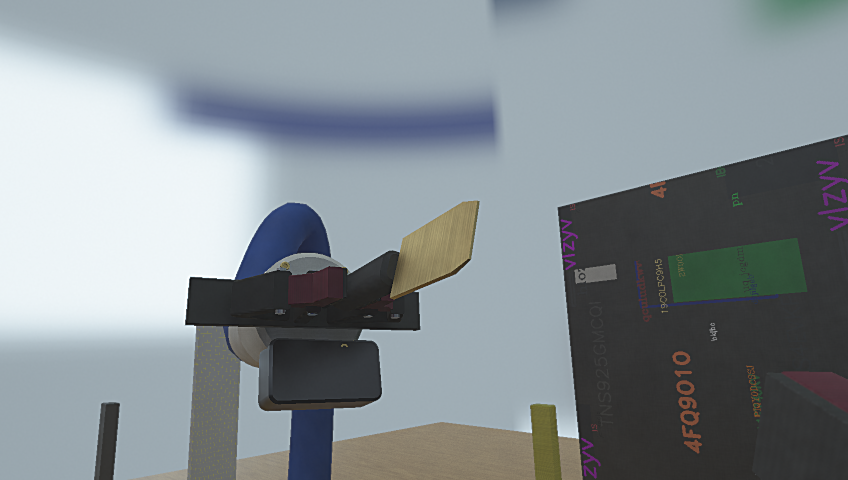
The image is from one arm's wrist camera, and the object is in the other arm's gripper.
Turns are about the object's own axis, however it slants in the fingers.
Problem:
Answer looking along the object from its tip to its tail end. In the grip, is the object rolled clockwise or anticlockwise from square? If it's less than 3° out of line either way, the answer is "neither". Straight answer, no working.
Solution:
clockwise
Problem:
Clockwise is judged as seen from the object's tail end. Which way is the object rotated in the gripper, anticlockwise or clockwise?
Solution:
anticlockwise
